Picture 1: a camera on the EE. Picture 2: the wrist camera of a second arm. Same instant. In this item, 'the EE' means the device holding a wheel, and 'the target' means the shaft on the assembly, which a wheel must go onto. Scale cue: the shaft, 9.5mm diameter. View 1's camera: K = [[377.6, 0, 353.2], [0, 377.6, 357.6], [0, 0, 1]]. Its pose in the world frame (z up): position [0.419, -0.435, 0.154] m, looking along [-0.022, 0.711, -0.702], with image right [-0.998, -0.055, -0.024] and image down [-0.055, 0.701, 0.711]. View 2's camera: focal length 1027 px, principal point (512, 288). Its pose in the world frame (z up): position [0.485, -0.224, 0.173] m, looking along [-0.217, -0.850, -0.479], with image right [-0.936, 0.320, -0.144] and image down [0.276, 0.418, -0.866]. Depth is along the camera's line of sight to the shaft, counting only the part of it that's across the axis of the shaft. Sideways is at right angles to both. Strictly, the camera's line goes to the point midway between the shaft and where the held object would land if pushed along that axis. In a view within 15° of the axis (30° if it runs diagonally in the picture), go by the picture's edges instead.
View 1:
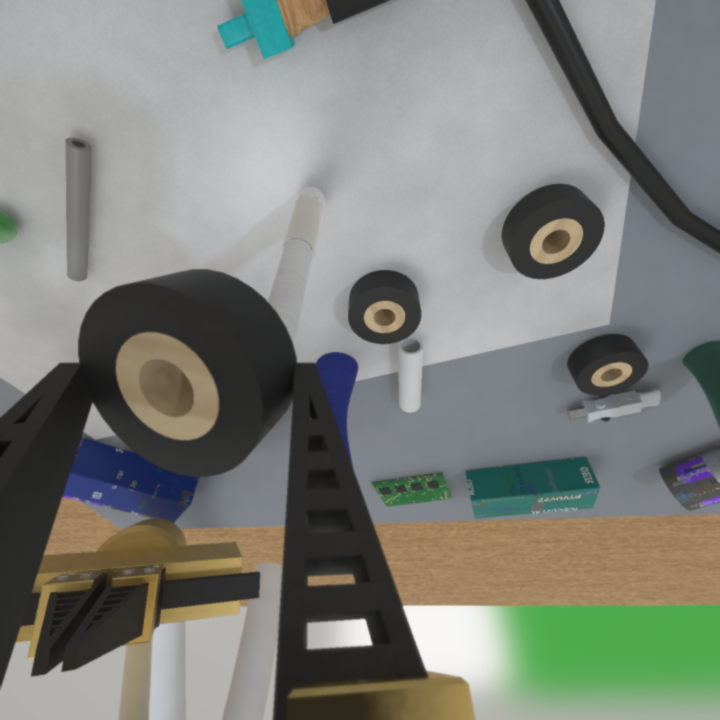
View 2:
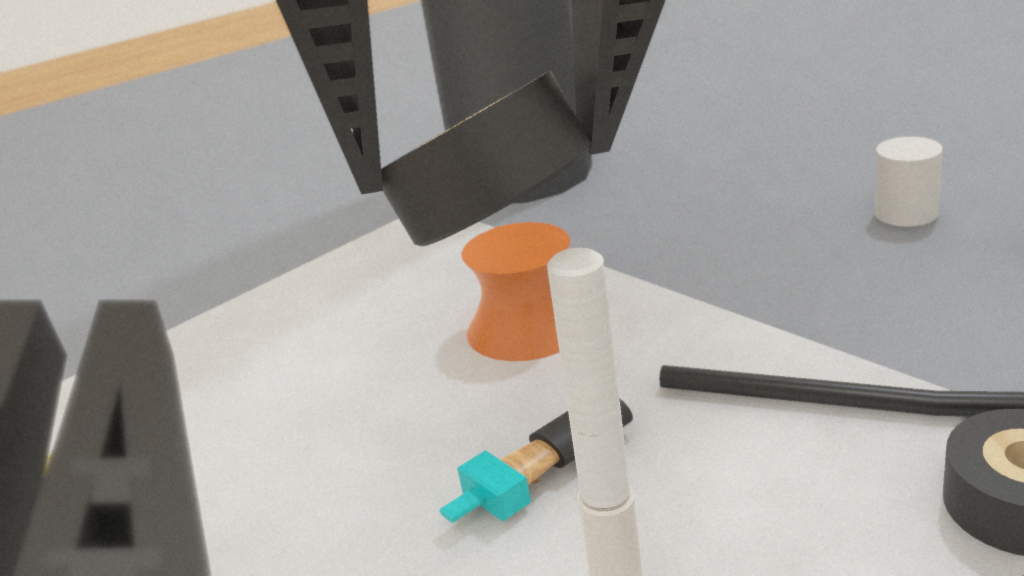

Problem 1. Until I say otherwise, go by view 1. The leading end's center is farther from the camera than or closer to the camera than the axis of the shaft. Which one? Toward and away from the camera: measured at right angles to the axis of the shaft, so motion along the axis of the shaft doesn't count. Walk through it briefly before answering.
View 1: leading end at (218, 357), shaft at (270, 363)
View 2: leading end at (503, 197), shaft at (574, 258)
Let g be the gap along the axis, d the offset away from view 1's camera, and s the offset to the right in view 1
s ≈ -10.8 mm
In view 1 it looks 1.2 mm out along the axis: 0.74 g + 0.67 d + 0.05 s = 1.2
In view 2 it looks 12.0 mm out along the axis: 0.89 g - 0.46 d - 0.01 s = 12.0
Solving: g = 9.4 mm, d = -7.7 mm
Answer: Closer

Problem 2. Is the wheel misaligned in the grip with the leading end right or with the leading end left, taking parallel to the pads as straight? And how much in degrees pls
20 degrees right

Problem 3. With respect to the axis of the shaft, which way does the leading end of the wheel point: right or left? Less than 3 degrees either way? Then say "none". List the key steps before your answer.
Leading end at (218, 357)
10 mm back along its center line: (184, 377)
If it were straight, that would be at (202, 396)
The difference has a component of 22.5 px left
At about 6.03 px/mm, that's 22.5 / 6.03 = 3.7 mm
Its back end leans asin(3.7 / 10) = 22° that way, so its leading end points right
Answer: Right

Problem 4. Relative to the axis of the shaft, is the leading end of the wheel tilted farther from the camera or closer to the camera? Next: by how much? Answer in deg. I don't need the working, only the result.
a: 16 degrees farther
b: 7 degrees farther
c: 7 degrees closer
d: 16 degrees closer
a
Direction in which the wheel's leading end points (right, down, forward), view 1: [0.26, -0.36, 0.90]
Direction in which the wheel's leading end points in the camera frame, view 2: [0.49, 0.85, 0.17]
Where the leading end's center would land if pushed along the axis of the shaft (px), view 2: (511, 245)
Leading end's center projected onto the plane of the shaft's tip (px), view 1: (230, 326)
